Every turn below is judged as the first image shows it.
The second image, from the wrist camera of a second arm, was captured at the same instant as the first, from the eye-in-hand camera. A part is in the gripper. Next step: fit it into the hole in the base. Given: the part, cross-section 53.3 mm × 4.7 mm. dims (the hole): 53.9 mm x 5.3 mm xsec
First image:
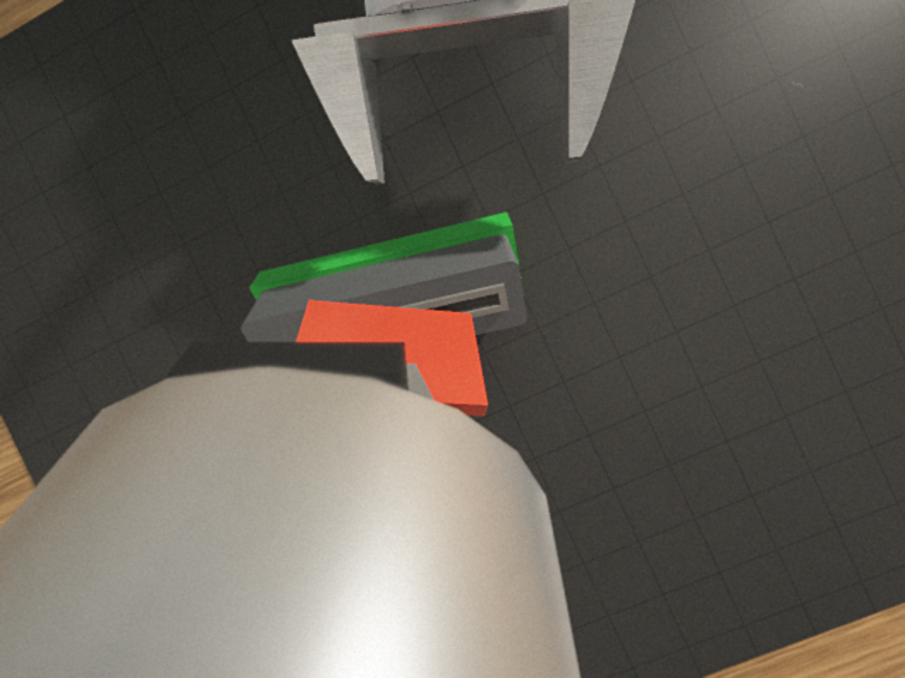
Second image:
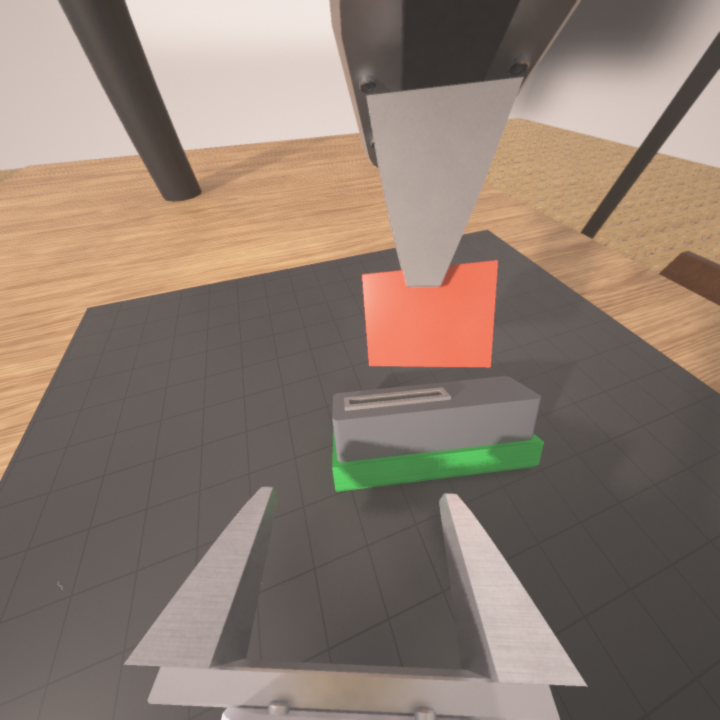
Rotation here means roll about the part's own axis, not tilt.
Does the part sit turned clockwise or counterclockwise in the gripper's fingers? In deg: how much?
Clockwise, 9°
